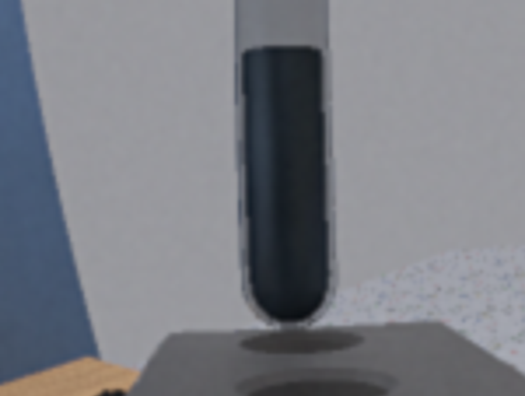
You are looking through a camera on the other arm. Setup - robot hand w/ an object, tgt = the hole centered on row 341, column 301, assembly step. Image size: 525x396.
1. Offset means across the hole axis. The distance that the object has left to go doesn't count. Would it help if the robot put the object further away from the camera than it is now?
No

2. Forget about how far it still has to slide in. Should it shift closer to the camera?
Yes

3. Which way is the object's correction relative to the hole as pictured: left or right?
Right

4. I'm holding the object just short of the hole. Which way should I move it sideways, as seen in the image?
Right.
